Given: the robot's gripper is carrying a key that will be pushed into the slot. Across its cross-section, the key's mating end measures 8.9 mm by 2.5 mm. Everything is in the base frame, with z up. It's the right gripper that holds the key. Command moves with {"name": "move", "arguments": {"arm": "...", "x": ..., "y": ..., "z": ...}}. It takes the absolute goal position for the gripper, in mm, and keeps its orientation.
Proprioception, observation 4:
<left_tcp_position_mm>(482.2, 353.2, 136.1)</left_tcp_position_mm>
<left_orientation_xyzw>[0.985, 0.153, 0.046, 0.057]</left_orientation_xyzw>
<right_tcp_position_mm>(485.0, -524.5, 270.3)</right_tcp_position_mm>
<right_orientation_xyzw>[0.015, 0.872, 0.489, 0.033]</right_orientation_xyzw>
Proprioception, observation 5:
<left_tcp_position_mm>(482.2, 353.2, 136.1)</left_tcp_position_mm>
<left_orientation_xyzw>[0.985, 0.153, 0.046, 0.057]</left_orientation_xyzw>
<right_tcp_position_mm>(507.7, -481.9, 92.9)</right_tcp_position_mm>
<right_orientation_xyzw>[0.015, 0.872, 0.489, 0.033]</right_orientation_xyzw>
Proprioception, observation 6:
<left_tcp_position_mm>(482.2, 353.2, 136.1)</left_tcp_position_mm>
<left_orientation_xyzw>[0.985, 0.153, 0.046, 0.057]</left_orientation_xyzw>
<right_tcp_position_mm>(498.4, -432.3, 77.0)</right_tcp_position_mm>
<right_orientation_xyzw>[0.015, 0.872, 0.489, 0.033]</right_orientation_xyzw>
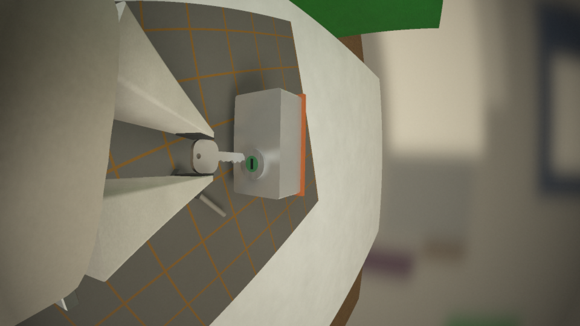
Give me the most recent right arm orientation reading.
[0.015, 0.872, 0.489, 0.033]
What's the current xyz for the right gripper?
(498.4, -432.3, 77.0)
